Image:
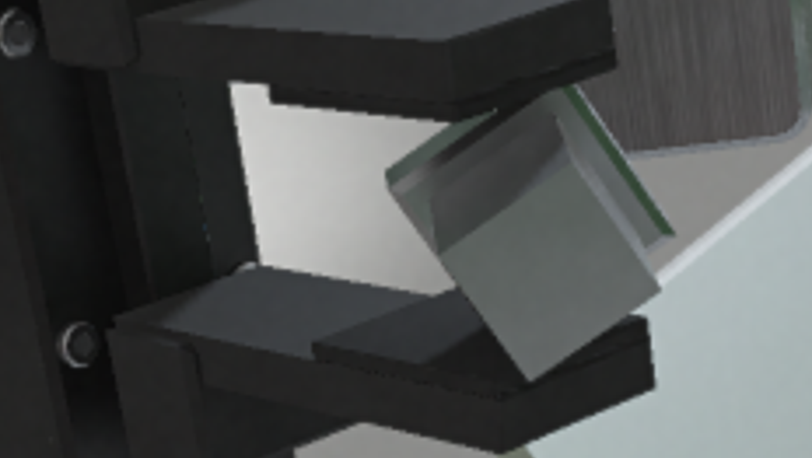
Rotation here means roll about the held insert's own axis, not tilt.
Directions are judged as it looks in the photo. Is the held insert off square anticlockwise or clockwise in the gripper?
Anticlockwise
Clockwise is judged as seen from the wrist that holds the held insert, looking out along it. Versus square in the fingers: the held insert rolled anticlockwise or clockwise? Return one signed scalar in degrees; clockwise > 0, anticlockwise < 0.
+27
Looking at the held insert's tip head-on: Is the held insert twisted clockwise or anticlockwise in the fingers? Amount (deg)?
Anticlockwise, 27°
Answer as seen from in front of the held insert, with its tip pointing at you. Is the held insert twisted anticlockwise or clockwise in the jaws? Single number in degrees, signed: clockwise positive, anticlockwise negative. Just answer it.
-27
